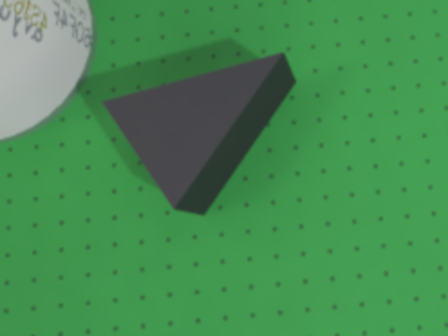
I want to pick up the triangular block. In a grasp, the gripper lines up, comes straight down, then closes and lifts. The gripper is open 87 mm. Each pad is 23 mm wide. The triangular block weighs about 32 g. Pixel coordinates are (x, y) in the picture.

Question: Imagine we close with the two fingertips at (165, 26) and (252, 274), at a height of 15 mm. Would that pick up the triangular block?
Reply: Yes.
